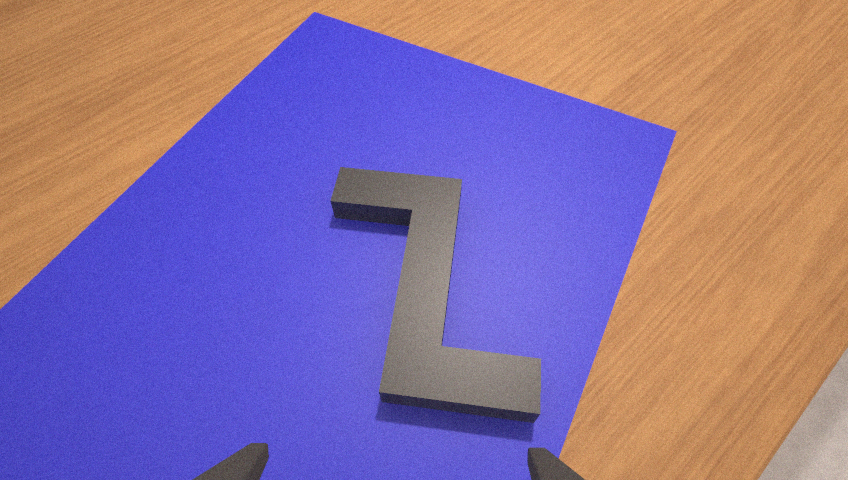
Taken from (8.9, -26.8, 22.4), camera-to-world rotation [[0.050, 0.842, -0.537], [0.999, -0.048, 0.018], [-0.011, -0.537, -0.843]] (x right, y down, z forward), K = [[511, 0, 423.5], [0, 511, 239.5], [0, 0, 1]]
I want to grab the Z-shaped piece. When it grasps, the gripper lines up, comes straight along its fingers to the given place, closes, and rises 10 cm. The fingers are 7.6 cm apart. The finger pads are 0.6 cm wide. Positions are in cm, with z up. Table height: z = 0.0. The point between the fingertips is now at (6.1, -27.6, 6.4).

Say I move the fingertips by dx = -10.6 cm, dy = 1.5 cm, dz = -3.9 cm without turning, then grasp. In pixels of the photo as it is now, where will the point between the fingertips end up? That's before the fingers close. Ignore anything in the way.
(428, 224)

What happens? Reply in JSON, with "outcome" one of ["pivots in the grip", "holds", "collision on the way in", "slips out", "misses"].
{"outcome": "misses"}
